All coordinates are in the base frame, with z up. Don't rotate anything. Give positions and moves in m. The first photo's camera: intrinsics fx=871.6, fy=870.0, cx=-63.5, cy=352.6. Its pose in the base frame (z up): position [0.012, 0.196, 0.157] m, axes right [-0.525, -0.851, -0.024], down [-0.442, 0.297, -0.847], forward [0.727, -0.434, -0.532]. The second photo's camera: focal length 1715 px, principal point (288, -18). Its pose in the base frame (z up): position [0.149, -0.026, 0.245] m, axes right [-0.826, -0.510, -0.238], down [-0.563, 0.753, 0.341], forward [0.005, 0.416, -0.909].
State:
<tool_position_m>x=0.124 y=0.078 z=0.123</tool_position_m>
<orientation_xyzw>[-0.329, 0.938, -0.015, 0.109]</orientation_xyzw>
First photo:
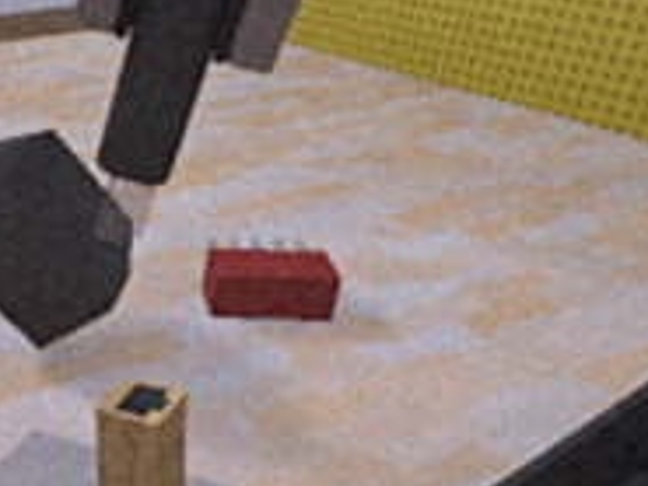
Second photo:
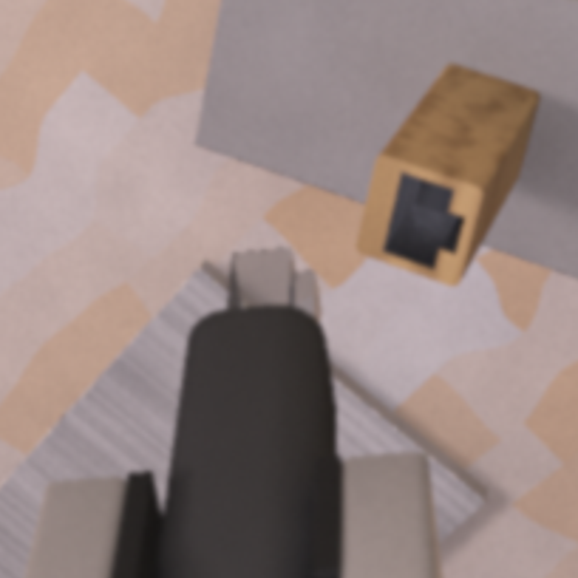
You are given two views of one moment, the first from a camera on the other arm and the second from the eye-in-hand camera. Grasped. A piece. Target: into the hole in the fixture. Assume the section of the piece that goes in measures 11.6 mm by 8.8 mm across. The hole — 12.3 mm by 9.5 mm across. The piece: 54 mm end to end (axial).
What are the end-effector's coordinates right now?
x=0.124 y=0.078 z=0.123

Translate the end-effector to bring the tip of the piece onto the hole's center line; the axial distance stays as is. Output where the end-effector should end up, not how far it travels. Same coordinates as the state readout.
x=0.114 y=0.080 z=0.124

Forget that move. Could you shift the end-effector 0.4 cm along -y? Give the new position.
x=0.124 y=0.074 z=0.123
